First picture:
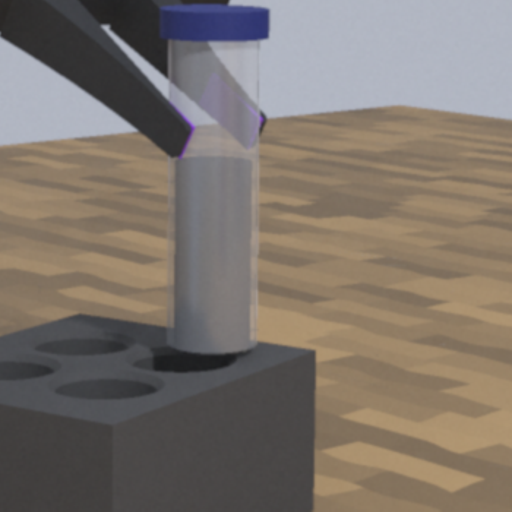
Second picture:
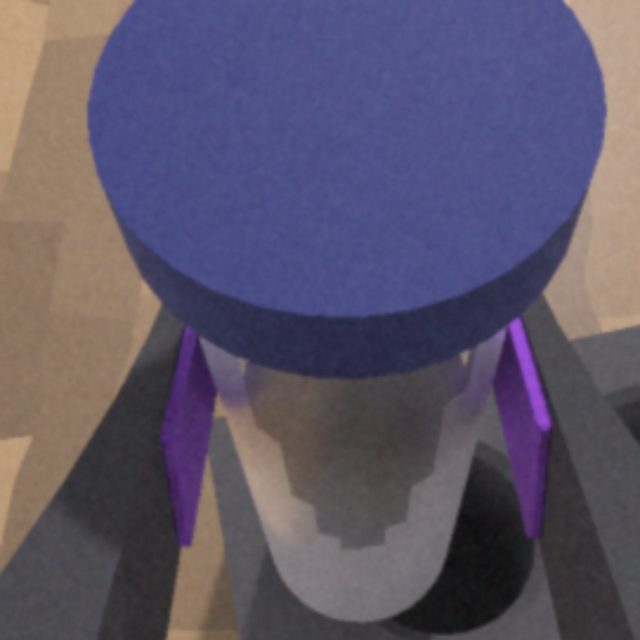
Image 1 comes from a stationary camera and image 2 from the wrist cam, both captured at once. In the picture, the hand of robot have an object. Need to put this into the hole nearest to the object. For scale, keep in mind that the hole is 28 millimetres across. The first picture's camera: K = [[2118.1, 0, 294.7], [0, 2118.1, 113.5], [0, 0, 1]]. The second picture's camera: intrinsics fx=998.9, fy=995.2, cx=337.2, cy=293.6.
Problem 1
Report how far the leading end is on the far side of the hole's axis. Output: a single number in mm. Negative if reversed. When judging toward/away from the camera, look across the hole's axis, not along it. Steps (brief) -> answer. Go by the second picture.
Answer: The second picture: leading end at (358, 531), hole at (441, 534)
The first picture: leading end at (211, 346), hole at (181, 359)
Let g be the gap along the axis, d the offset away from the second picture's camera, and s the offset to the right in the second picture
s ≈ -12.0 mm
In the second picture it looks -2.7 mm out along the axis: 0.27 g + 0.95 d + 0.14 s = -2.7
In the first picture it looks 3.7 mm out along the axis: 0.97 g - 0.19 d - 0.13 s = 3.7
Solving: g = 1.9 mm, d = -1.6 mm
Answer: -1.6
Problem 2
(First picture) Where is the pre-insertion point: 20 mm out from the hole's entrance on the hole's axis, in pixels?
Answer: (181, 290)
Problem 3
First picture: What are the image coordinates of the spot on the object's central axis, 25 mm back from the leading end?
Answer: (212, 261)
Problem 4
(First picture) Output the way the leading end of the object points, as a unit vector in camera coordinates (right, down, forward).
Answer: [-0.01, 0.99, 0.12]
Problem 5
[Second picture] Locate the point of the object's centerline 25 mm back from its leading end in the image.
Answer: (357, 476)
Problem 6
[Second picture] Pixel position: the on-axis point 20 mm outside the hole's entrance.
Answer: (451, 492)
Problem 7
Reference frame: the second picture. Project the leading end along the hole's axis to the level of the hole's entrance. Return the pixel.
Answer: (358, 535)
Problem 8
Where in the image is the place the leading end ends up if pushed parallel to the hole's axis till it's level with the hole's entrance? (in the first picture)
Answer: (211, 352)
